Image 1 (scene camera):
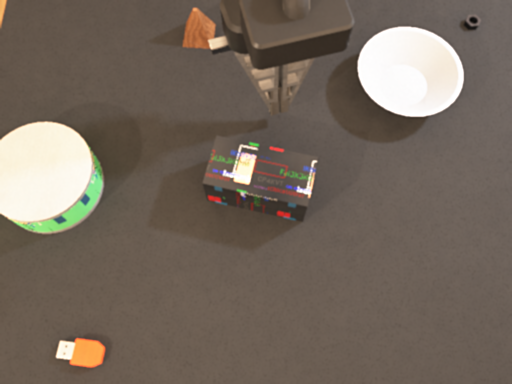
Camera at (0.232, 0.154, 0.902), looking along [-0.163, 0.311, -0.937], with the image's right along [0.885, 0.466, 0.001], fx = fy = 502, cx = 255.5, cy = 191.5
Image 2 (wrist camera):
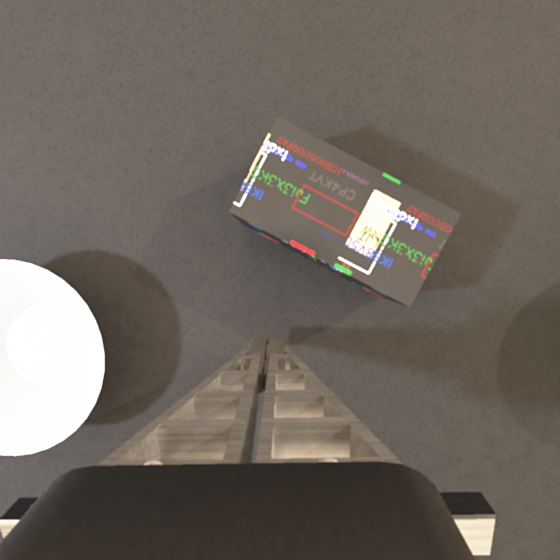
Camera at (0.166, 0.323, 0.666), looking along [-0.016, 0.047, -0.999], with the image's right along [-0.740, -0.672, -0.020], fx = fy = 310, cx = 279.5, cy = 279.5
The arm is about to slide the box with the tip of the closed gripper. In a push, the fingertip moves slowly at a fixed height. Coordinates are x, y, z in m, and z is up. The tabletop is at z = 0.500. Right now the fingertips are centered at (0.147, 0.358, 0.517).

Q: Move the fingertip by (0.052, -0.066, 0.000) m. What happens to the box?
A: It slides, and turns clockwise by about 40° (seen from above).

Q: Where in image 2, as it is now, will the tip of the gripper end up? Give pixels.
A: (280, 173)

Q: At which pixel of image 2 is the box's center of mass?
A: (336, 220)
